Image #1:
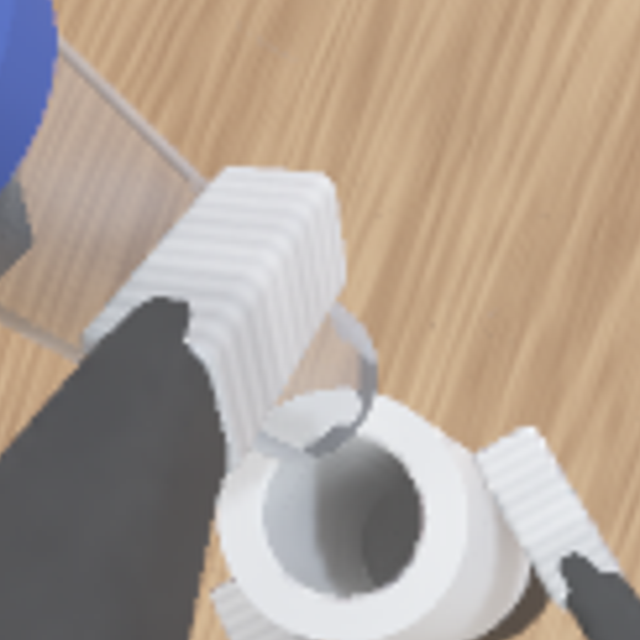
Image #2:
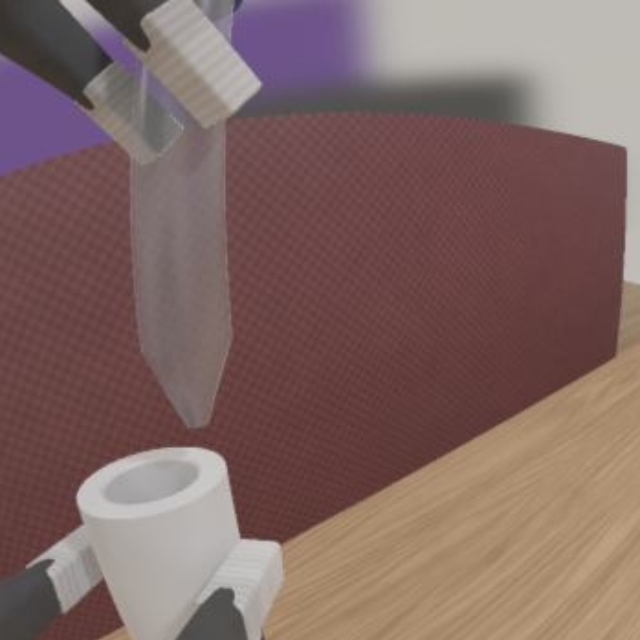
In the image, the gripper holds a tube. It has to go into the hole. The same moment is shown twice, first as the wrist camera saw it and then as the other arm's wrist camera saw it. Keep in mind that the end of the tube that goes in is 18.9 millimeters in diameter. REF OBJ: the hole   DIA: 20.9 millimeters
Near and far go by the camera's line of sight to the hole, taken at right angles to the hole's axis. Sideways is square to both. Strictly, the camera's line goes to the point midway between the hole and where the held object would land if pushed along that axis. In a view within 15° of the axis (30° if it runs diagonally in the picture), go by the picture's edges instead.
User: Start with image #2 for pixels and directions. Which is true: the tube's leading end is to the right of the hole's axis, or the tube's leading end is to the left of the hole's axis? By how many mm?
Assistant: right, 12.3 mm
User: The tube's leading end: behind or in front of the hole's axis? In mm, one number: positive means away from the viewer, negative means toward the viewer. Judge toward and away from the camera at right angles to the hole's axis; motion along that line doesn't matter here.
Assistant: 3.6
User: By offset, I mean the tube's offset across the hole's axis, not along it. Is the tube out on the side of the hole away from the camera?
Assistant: Yes
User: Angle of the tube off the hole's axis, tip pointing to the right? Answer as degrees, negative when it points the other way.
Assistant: 0
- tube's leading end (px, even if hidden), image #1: x=342, y=406
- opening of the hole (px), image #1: x=338, y=514
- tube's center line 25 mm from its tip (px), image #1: x=269, y=359
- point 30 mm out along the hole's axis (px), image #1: x=249, y=481
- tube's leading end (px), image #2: x=197, y=424
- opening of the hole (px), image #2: x=150, y=478
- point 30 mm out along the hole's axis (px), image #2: x=123, y=330
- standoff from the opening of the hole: 8.0 mm
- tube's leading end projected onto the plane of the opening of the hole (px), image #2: x=203, y=459
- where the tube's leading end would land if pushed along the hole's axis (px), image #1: x=362, y=418
